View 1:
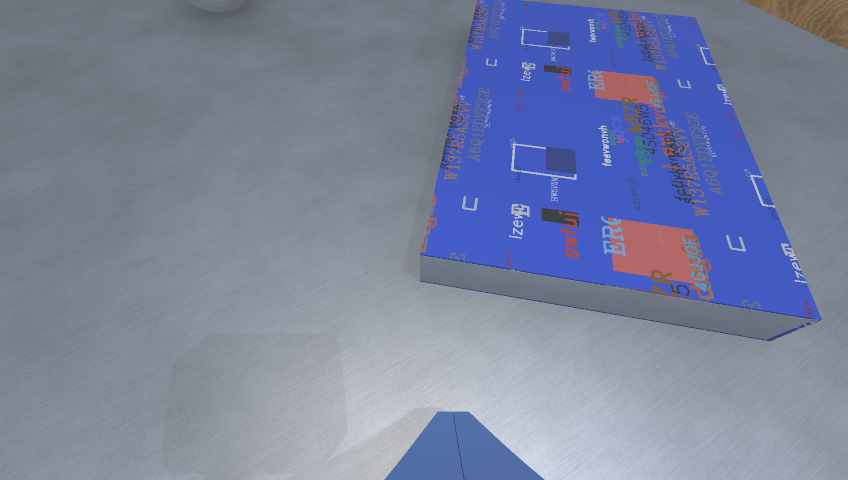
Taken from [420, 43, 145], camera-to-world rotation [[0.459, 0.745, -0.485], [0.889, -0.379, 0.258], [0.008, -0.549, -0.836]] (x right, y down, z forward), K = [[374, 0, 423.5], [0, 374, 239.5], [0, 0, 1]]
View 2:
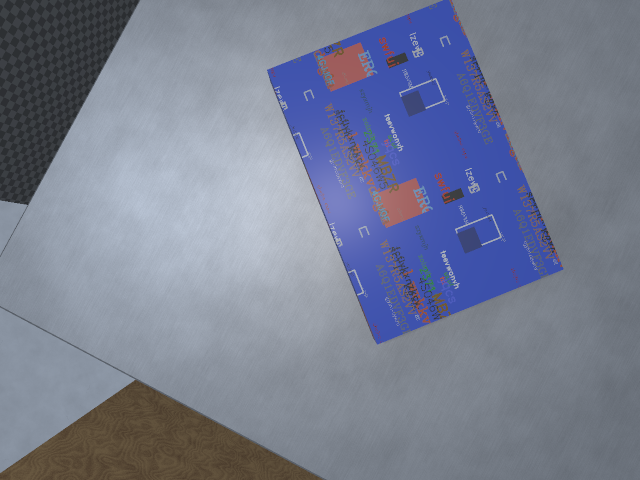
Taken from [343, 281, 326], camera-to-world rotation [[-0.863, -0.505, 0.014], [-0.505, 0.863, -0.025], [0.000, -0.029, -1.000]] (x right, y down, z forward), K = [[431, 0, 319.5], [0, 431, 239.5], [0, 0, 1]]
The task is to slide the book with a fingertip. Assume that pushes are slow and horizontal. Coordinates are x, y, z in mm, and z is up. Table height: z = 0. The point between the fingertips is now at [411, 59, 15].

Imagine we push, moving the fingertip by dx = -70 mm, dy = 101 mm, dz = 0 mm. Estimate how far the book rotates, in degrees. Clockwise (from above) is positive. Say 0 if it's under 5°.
0

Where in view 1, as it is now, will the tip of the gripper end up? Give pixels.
[565, 172]

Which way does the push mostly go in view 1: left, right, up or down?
up

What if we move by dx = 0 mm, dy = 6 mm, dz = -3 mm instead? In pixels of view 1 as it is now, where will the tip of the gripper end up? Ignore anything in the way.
[468, 419]
